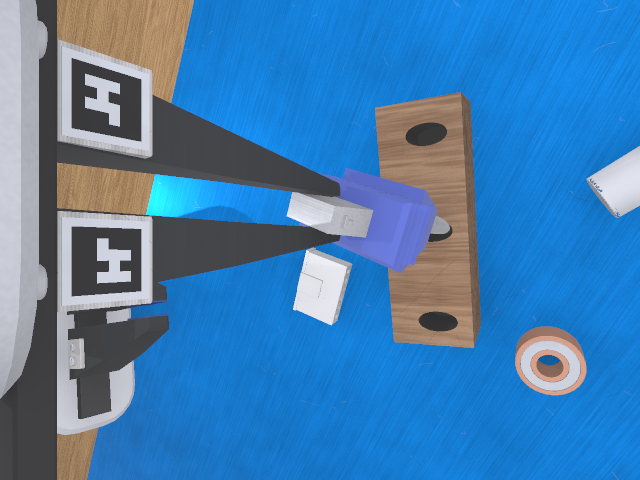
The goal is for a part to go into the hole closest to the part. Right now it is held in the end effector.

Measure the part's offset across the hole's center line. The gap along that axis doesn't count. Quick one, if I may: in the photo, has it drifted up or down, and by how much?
Up, 3.6 mm
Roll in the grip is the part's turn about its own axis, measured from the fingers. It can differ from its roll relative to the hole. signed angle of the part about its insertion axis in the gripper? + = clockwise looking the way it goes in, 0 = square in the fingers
+19°
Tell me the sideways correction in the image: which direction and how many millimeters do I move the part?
Left, 2.8 mm
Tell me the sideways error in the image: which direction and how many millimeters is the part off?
Right, 2.8 mm
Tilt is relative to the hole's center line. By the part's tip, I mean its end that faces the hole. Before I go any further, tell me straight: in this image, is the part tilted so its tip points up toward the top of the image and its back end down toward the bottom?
No
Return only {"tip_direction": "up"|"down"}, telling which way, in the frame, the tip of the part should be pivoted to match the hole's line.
{"tip_direction": "up"}
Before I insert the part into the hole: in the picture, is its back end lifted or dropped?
Lifted
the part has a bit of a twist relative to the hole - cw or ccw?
cw
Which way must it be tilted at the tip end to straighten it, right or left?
left
